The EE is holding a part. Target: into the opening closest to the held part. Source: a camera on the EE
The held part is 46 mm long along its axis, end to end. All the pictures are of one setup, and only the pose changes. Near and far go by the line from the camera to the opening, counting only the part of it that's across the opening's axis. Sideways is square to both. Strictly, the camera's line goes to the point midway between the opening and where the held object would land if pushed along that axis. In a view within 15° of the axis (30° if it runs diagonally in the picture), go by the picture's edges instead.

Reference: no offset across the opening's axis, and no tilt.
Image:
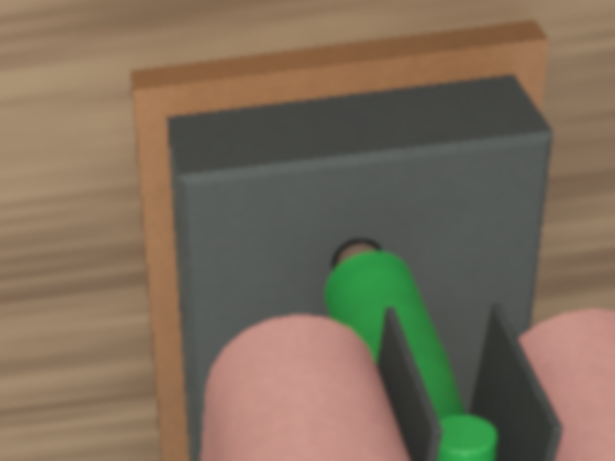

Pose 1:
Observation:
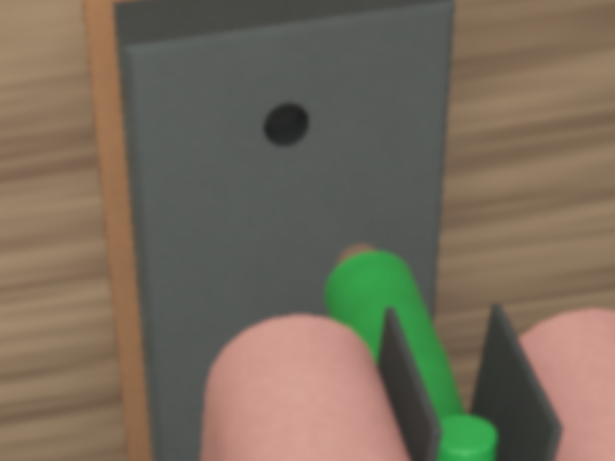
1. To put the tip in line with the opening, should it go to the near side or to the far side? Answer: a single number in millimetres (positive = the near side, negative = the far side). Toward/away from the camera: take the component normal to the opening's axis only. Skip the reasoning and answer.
4.3

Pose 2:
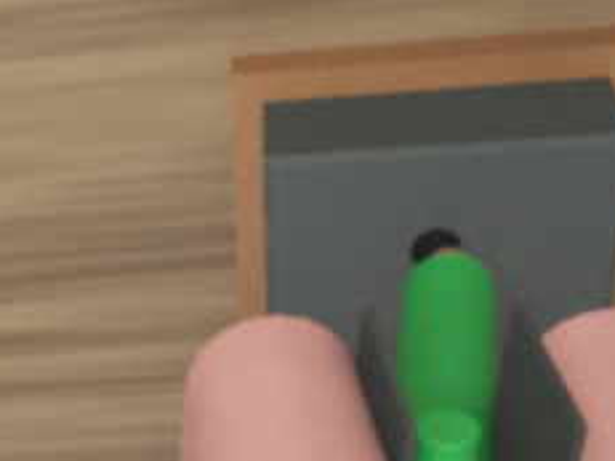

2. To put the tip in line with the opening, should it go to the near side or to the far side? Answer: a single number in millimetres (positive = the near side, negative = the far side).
-0.7

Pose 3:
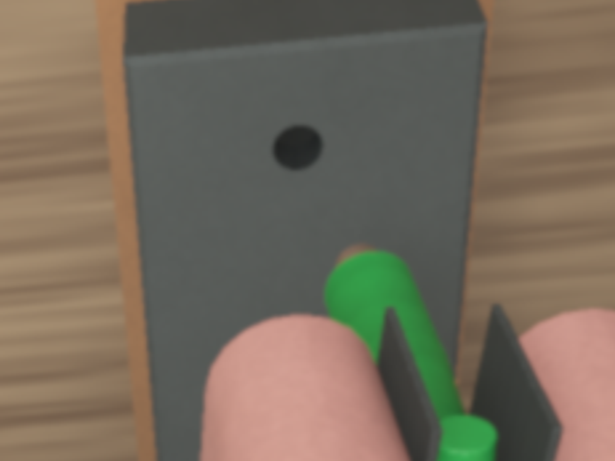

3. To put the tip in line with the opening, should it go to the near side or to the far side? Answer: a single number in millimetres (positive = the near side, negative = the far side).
6.7

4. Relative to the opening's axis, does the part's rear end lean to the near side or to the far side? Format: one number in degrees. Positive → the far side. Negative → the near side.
-2

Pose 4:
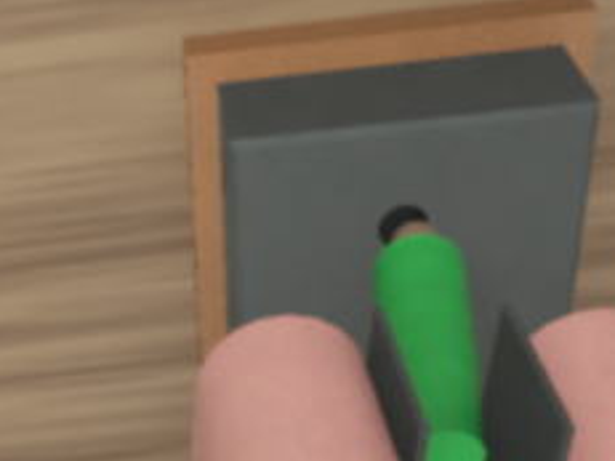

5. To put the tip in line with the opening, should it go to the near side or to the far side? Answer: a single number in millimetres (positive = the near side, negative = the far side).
-1.1

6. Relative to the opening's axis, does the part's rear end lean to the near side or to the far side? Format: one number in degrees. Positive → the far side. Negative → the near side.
1

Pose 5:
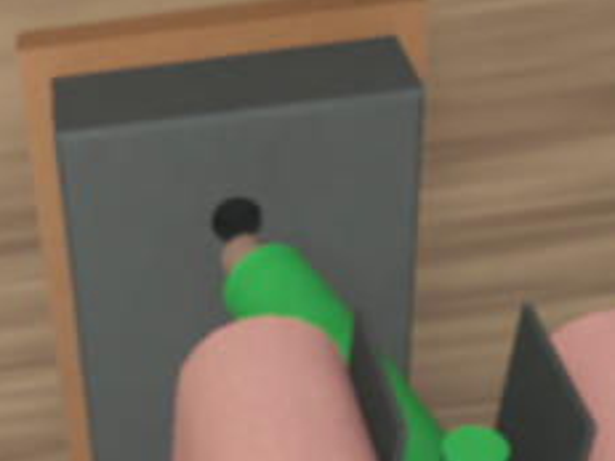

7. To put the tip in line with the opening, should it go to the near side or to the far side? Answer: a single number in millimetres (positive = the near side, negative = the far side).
1.0

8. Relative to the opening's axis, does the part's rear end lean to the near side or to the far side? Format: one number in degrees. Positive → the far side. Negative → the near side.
10
